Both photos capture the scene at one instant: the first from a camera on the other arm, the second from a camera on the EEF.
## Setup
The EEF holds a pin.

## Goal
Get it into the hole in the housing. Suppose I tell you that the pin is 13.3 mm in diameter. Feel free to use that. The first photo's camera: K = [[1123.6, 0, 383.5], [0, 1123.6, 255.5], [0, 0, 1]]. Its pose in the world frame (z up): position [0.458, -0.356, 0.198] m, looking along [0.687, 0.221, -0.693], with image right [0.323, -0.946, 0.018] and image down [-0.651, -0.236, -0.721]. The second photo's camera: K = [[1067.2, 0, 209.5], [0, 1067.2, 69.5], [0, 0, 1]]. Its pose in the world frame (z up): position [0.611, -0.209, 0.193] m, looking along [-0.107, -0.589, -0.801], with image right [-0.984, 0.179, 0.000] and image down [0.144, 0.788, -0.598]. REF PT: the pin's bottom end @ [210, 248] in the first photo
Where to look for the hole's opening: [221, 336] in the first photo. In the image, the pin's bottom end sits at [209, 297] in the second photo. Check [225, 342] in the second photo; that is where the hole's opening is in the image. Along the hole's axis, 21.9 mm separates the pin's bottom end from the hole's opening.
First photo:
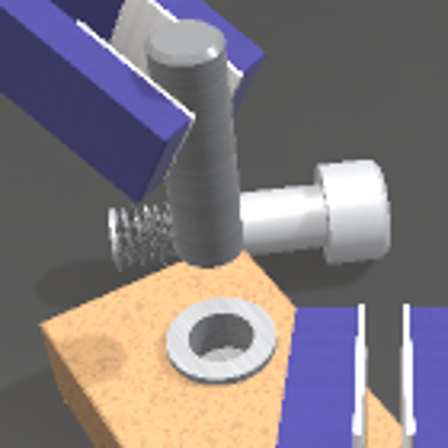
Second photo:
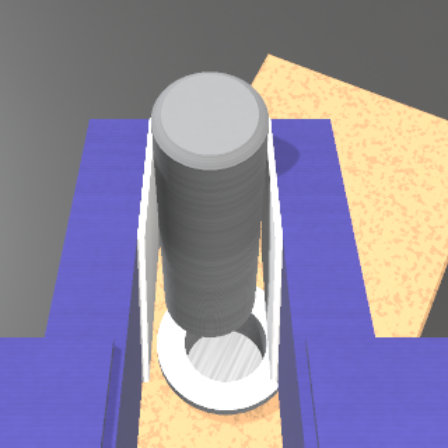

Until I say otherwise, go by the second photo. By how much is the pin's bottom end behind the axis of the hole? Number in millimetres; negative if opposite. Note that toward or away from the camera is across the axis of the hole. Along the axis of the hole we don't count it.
-2.2
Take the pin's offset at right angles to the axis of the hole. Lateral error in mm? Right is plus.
-2.5 mm
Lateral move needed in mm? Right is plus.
2.5 mm
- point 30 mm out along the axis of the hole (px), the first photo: [208, 229]
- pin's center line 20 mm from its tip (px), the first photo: [200, 169]
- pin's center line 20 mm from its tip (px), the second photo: [209, 233]
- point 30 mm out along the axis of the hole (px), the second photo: [228, 259]
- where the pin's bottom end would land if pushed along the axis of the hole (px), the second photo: [210, 354]
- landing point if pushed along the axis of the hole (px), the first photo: [219, 324]
